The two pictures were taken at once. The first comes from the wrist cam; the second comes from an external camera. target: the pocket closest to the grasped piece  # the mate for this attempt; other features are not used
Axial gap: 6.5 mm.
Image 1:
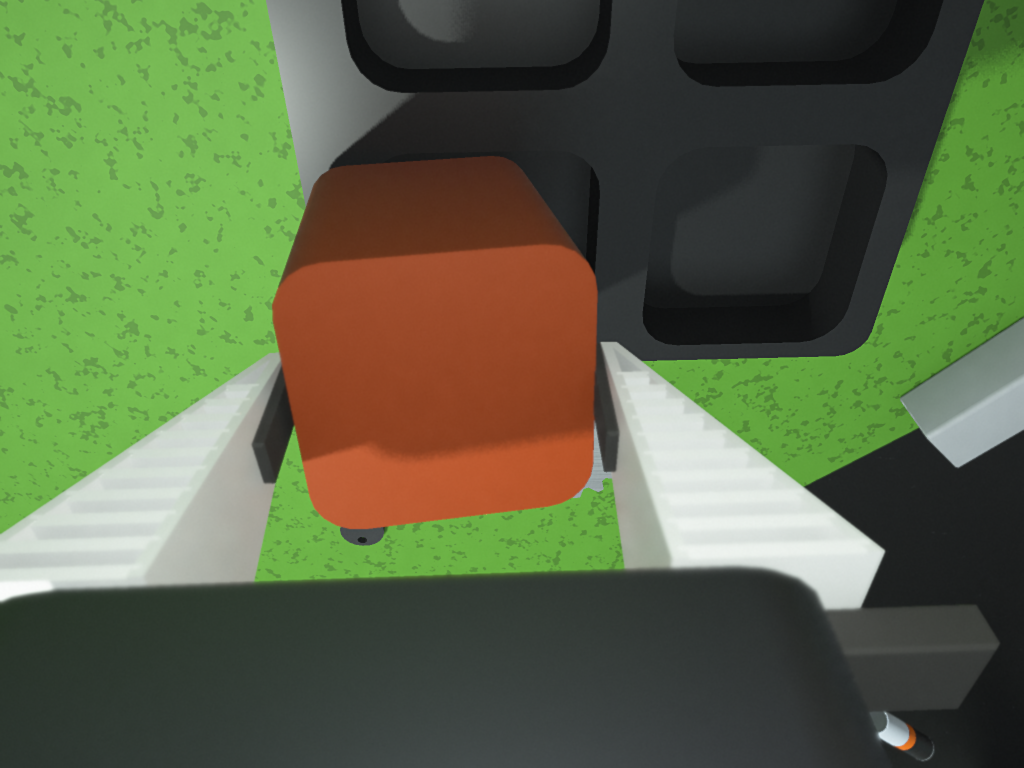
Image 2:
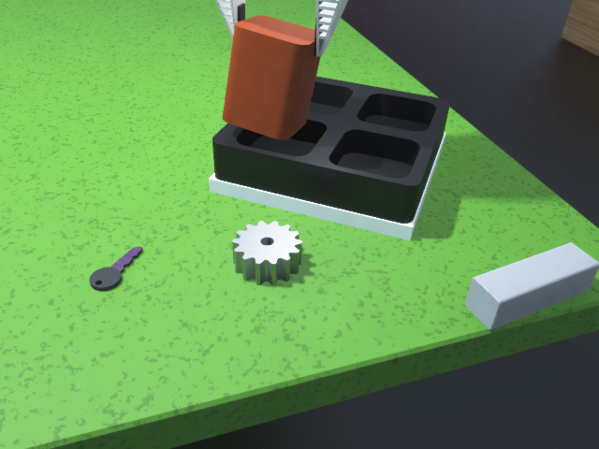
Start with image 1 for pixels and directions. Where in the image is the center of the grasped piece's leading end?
(428, 267)
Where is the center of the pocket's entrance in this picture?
(486, 259)
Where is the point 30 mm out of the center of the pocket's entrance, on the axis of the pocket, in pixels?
(486, 322)
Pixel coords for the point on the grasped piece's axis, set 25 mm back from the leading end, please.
(433, 306)
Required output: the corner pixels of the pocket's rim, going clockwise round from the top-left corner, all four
(362, 154), (602, 149), (590, 347), (389, 352)
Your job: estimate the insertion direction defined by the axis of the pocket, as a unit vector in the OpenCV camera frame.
[-0.03, -0.61, 0.79]
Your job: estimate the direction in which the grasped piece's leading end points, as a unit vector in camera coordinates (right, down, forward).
[-0.15, -0.48, 0.87]
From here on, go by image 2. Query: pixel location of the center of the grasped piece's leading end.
(265, 120)
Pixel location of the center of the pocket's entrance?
(282, 132)
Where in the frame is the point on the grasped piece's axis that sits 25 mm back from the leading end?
(271, 87)
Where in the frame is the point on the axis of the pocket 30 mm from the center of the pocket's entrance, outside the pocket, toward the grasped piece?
(283, 94)
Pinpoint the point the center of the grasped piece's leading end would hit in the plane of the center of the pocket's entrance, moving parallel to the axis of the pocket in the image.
(265, 128)
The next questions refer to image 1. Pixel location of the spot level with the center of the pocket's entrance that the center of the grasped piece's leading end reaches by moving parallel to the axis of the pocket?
(429, 255)
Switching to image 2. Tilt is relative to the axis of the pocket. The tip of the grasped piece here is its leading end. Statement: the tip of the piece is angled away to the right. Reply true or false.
false
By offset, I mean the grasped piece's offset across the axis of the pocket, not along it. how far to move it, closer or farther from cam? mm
closer, 7 mm
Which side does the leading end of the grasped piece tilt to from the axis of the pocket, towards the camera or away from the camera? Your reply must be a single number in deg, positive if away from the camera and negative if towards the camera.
-5.1
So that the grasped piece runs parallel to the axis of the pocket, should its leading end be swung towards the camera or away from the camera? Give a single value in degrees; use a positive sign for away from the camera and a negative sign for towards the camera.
5.1
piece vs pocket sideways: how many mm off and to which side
13 mm, left
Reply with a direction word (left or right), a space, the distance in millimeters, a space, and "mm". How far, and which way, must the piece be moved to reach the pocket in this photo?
right 13 mm
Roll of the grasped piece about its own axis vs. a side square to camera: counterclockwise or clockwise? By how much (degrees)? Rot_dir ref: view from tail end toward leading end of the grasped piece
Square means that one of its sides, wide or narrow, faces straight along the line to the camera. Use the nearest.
18.4° clockwise
